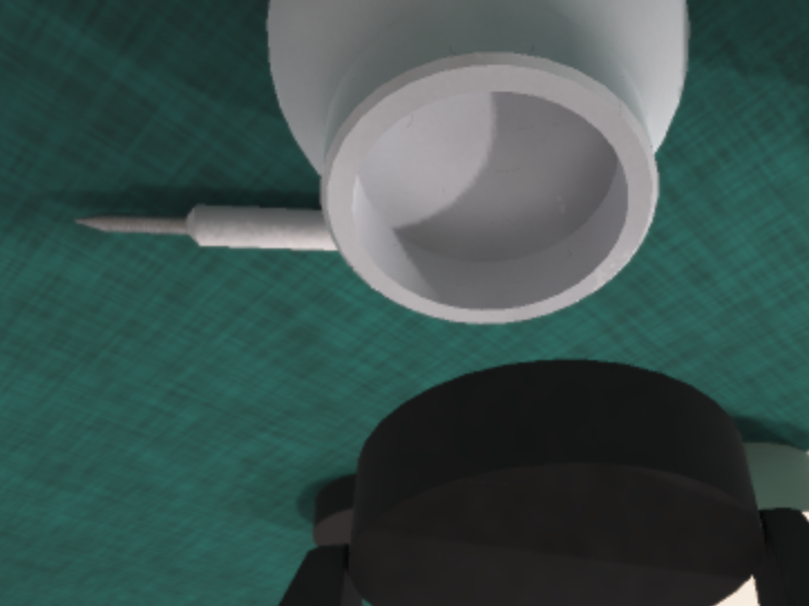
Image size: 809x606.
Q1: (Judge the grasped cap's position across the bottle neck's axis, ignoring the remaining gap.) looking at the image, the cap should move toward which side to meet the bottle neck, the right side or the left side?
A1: the left side
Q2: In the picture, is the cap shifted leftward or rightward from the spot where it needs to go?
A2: It's shifted rightward.
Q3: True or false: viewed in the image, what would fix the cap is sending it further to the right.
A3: False
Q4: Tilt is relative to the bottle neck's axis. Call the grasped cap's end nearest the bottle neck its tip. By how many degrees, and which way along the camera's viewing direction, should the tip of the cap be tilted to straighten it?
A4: 3° toward the camera
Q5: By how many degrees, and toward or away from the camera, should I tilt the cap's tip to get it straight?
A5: 3 degrees, toward the camera.
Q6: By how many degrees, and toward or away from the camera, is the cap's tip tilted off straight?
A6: 3 degrees, away from the camera.
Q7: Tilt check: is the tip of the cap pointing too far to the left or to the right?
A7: right
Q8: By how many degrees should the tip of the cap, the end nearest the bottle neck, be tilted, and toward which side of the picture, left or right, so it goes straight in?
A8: 2° to the left
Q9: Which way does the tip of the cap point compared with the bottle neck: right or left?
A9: Right
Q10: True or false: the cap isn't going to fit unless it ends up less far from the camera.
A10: True
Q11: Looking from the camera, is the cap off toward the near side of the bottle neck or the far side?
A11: Far side
